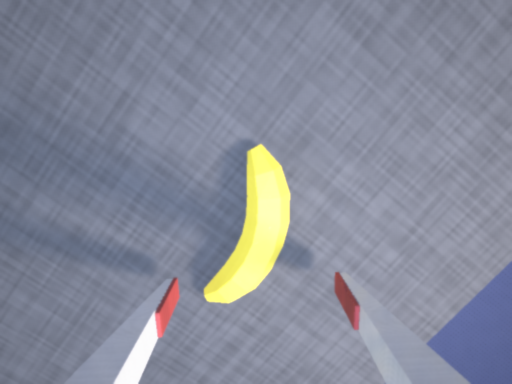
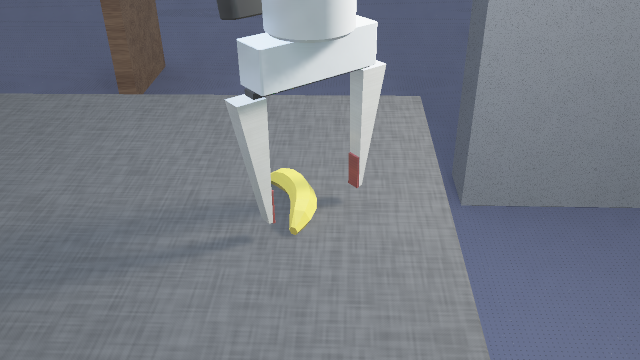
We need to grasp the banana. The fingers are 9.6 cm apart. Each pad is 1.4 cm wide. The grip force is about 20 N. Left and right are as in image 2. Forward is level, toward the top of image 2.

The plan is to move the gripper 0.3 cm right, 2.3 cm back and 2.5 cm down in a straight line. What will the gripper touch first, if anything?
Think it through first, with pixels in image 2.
Path of the gripper's tip: [313, 202] to [316, 237]
Height above the table: 1.6 cm to -0.9 cm
After 2.2 cm, a finger hits the table at [360, 209].
Answer: The table
